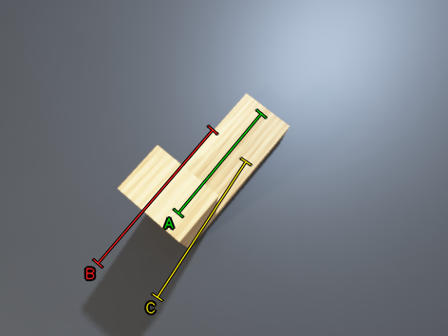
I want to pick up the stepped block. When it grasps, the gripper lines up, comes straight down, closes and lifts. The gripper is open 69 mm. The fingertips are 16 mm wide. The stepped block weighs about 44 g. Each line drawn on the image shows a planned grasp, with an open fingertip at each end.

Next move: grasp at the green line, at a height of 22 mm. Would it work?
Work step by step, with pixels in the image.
Open fingertips: (178, 213) and (261, 113)
Way in: a finger hits the stepped block at (183, 210).
Answer: No.
